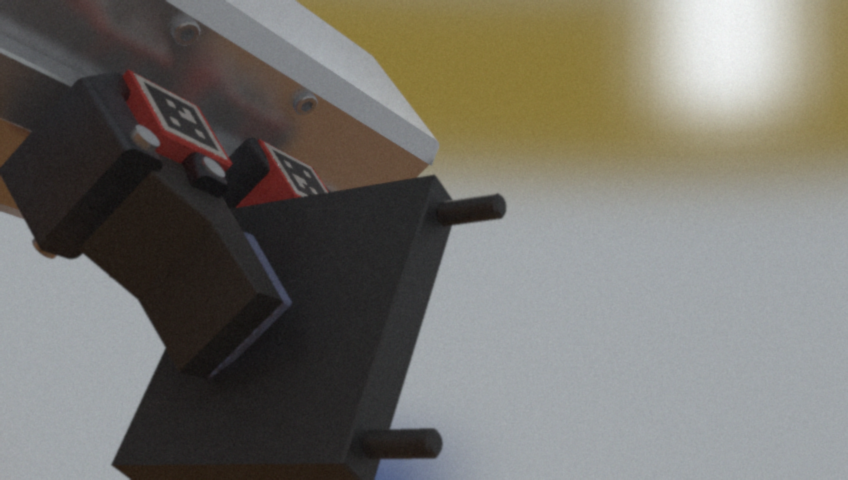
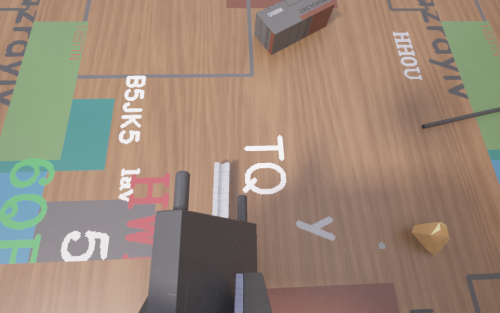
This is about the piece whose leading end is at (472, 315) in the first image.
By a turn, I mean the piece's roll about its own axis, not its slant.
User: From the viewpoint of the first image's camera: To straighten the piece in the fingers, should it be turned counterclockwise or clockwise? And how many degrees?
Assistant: 23 degrees counterclockwise
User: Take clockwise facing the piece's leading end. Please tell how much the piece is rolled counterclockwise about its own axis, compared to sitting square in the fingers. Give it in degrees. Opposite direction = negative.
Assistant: -23
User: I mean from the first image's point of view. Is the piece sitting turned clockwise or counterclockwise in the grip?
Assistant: clockwise
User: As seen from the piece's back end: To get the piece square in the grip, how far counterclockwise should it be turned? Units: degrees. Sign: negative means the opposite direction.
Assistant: -23
